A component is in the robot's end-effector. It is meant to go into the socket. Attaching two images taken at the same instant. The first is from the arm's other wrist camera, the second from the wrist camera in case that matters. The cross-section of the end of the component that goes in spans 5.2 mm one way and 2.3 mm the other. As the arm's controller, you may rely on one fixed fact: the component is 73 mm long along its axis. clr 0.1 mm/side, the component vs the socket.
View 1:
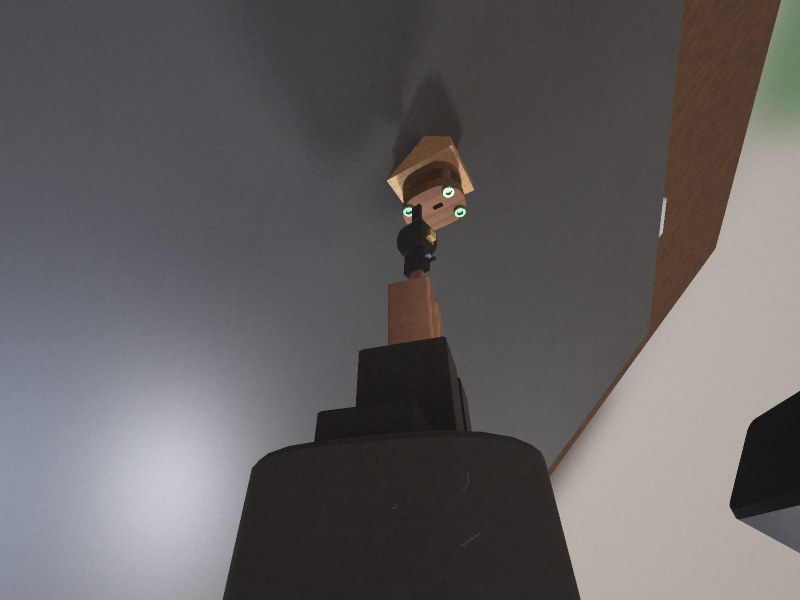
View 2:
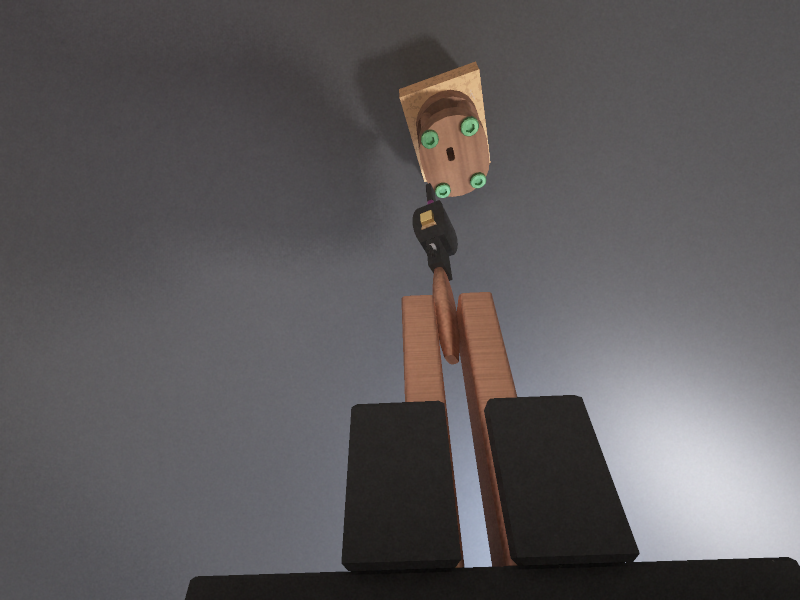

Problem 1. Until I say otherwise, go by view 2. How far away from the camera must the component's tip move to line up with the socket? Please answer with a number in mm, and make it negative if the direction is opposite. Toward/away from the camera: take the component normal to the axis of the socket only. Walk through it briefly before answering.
View 2: tip at (430, 188), socket at (450, 154)
View 1: tip at (417, 207), socket at (437, 206)
Let g be the gap along the axis, d the offset away from view 2's camera, and s the offset to the right in view 2
s ≈ -9.9 mm
In view 2 it looks 9.6 mm out along the axis: 0.5 g + 0.87 d + 0.06 s = 9.6
In view 1 it looks -10.2 mm across the axis (right is positive): -0.96 d + 0.28 s = -10.2
Solving: g = 6.9 mm, d = 7.7 mm
=> -7.7

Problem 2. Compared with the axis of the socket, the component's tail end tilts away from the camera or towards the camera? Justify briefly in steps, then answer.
Tip at (430, 188)
50 mm back along its center line: (442, 290)
If it were straight, that would be at (443, 285)
The difference has a component of 5.4 px away from the camera
At about 2.13 px/mm, that's 5.4 / 2.13 = 2.5 mm
Its tail end leans asin(2.5 / 50) = 3° that way, so its tip points towards the camera
=> away

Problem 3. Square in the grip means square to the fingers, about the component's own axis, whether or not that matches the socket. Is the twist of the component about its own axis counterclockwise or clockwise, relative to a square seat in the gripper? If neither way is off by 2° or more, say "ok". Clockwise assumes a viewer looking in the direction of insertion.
counterclockwise

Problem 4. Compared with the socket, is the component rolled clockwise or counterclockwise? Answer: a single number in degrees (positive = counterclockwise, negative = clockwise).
8

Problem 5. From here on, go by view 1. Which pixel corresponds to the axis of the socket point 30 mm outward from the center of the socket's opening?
(443, 246)

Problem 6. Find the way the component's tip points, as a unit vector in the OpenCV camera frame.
[0.03, -0.80, 0.60]

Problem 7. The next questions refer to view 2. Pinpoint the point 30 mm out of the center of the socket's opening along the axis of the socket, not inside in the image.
(461, 201)

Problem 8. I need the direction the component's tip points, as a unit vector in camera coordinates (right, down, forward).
[-0.03, -0.81, 0.58]

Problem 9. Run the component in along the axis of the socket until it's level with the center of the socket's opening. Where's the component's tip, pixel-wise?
(428, 178)

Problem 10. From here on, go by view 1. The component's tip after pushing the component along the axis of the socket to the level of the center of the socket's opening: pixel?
(416, 198)
